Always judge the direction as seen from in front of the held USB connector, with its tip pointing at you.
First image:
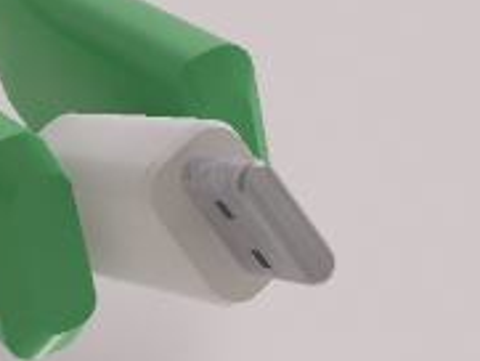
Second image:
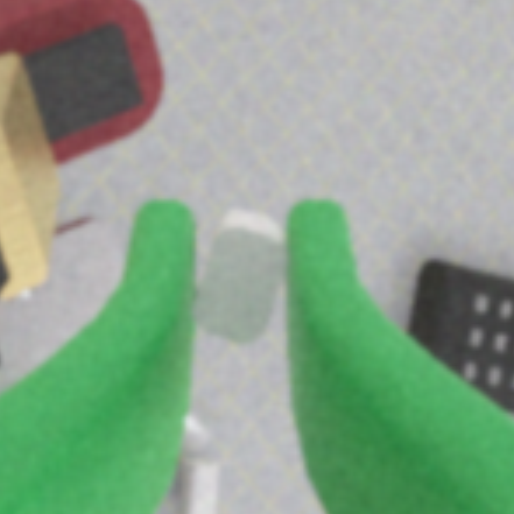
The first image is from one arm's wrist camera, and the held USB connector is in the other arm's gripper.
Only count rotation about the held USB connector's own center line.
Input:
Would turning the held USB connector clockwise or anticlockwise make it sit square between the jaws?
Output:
clockwise

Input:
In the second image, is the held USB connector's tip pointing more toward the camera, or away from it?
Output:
away
